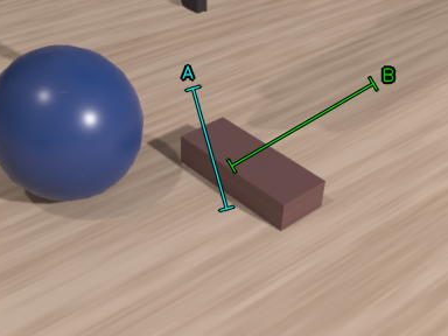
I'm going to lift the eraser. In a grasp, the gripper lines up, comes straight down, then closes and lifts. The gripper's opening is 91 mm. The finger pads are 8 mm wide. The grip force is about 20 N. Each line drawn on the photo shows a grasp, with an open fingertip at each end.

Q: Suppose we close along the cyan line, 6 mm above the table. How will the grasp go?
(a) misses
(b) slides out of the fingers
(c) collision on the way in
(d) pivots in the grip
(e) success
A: b
